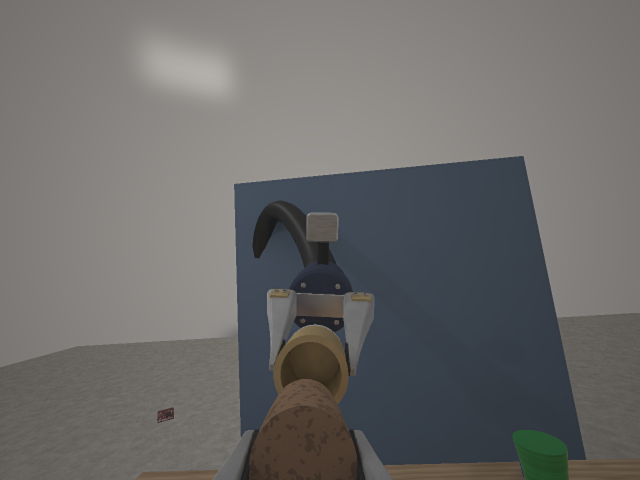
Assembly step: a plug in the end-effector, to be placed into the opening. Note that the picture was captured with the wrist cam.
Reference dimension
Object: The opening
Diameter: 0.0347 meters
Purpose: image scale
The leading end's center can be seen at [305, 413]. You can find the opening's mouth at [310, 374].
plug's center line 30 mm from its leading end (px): [303, 451]
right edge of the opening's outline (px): [340, 382]
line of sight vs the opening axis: 17°
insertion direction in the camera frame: [0.06, 0.19, 0.98]
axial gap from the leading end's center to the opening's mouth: 27 mm
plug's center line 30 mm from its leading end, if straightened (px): [297, 451]
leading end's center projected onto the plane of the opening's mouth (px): [309, 391]

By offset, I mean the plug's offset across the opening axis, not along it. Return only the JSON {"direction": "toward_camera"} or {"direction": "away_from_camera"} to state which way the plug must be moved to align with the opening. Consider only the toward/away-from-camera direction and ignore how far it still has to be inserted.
{"direction": "toward_camera"}

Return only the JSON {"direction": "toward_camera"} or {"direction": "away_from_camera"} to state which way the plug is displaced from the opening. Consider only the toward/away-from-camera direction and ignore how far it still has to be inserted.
{"direction": "away_from_camera"}
